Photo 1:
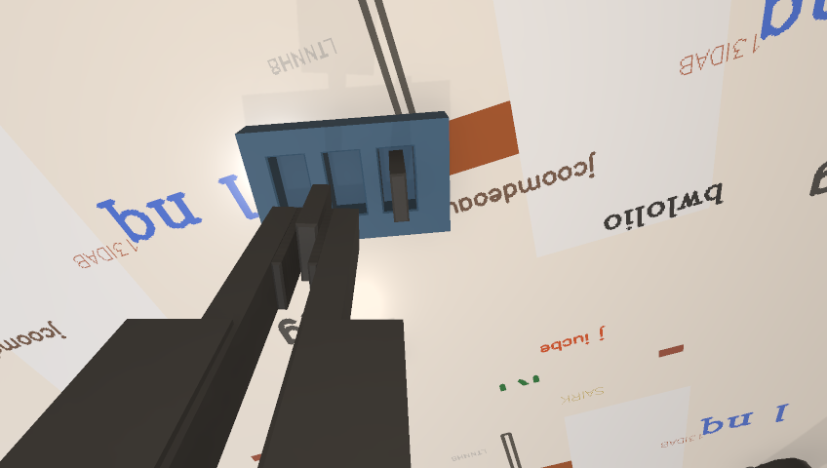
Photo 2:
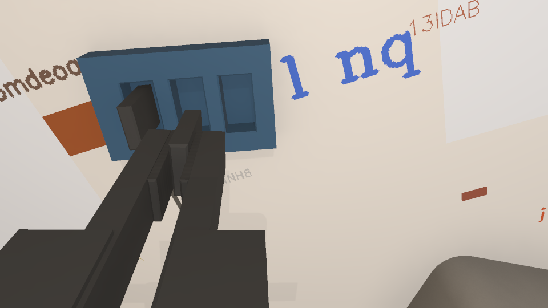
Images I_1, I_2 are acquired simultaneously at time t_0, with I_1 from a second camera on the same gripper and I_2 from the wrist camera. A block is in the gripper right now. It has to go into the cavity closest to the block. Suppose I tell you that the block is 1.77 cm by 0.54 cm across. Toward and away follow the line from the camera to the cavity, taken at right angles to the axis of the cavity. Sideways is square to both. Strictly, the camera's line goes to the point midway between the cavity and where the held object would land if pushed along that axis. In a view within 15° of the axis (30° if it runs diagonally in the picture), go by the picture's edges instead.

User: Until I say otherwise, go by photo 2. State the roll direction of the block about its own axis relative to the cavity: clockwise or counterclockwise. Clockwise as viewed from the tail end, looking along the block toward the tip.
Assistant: clockwise
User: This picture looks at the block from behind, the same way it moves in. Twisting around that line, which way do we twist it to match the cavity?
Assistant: Counterclockwise.
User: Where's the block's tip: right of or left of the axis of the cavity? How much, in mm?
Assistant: 4.8 mm right
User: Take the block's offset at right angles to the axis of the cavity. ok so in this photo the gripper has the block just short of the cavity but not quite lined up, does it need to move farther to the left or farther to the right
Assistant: farther to the left
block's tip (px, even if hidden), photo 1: (323, 209)
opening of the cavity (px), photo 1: (345, 185)
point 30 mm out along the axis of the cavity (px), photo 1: (336, 222)
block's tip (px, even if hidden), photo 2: (194, 132)
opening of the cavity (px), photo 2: (190, 108)
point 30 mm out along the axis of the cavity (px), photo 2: (175, 141)
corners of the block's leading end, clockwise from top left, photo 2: (187, 110), (199, 111), (201, 152), (190, 151)
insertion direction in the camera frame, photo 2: [-0.05, -0.48, 0.87]
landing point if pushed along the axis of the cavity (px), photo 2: (203, 109)
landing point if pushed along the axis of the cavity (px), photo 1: (331, 184)
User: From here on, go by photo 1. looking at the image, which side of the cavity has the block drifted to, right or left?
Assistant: left
